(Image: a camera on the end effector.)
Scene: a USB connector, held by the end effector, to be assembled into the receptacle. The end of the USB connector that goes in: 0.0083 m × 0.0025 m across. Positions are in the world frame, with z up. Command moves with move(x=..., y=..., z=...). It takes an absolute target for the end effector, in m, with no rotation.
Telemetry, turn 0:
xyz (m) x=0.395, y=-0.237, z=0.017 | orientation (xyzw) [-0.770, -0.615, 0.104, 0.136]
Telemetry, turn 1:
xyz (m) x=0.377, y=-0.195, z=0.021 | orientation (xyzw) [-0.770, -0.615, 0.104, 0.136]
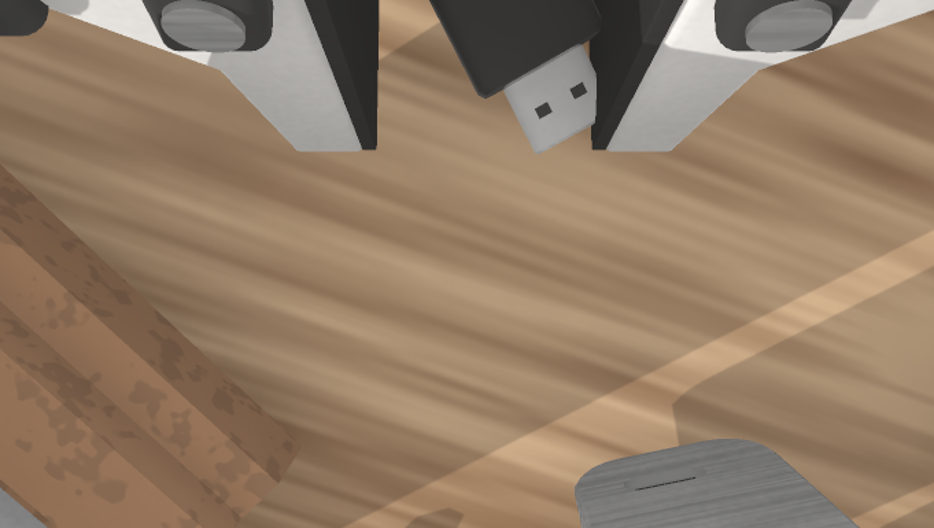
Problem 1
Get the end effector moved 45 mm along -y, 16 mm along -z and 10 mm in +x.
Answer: move(x=0.387, y=-0.240, z=0.005)
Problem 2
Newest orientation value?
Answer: [-0.770, -0.615, 0.104, 0.136]
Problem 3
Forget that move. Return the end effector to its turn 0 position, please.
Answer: move(x=0.395, y=-0.237, z=0.017)
